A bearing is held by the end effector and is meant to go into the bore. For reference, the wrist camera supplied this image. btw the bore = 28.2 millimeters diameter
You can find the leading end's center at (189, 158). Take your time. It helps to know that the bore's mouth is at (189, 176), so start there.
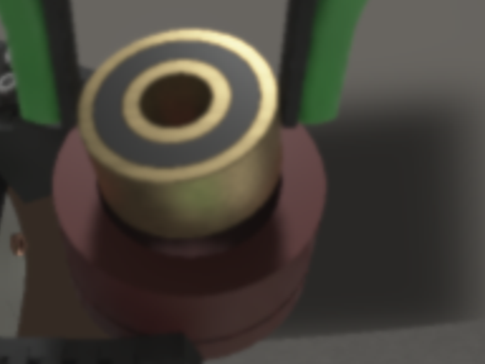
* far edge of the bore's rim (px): (190, 106)
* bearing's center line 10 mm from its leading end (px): (179, 113)
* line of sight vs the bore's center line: 37 degrees
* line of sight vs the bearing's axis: 38 degrees
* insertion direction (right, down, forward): [0.00, 0.68, 0.73]
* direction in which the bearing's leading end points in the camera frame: [0.15, 0.67, 0.73]

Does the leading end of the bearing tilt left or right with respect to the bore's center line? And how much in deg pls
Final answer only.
9 degrees right

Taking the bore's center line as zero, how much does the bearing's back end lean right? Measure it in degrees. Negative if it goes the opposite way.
-9

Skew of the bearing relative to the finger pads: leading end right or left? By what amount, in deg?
9 degrees right

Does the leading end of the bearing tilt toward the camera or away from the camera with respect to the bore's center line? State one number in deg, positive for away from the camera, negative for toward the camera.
0
